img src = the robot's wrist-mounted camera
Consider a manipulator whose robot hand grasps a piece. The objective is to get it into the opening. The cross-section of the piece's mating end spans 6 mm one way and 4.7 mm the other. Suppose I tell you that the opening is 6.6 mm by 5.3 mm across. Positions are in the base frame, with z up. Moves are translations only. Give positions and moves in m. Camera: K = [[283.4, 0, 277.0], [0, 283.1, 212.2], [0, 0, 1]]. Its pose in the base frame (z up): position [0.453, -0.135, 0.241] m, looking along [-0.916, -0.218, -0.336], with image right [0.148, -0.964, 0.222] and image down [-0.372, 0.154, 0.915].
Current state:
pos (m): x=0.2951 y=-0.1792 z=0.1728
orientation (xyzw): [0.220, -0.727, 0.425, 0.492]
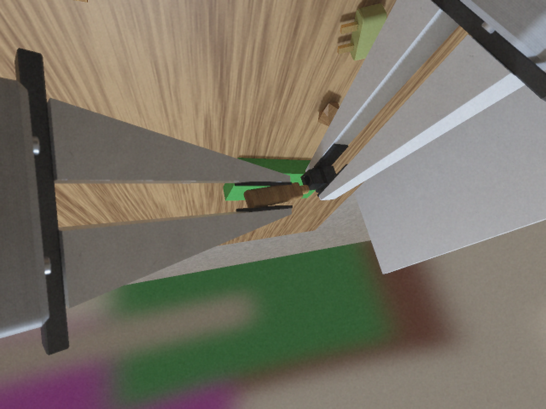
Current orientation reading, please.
[0.220, -0.727, 0.425, 0.492]

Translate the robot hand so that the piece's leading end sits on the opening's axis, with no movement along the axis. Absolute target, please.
x=0.2966 y=-0.1792 z=0.1668
